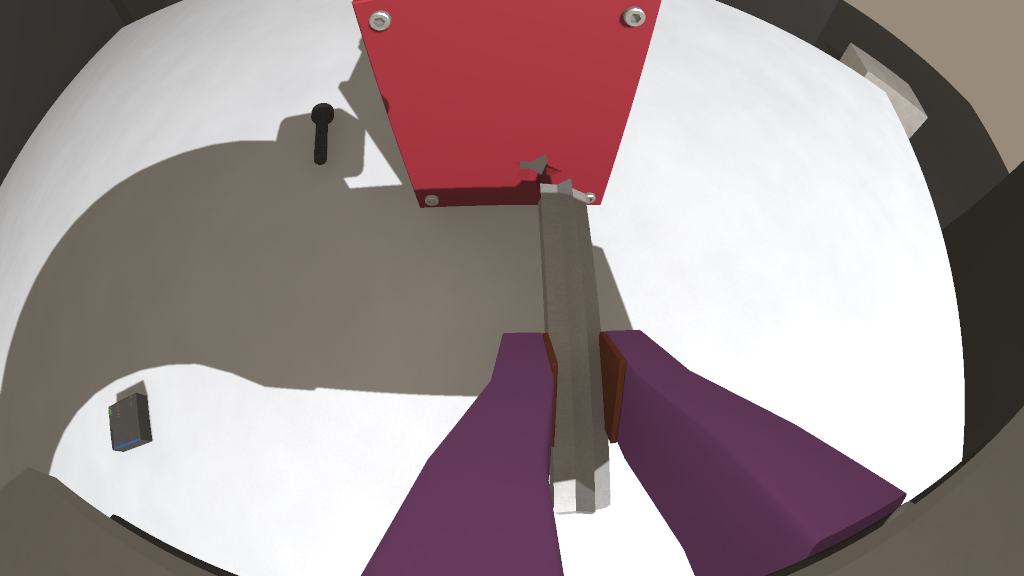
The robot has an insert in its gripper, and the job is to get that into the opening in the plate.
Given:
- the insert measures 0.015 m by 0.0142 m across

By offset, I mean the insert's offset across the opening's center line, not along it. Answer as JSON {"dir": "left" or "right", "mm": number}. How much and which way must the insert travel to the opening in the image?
{"dir": "left", "mm": 7.0}

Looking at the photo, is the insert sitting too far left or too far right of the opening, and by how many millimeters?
Too far right, 7.0 mm

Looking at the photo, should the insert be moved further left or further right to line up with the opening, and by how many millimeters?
Further left, 7.0 mm

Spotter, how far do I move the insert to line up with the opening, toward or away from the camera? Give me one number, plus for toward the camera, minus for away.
+1.9 mm

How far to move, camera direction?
1.9 mm toward the camera.
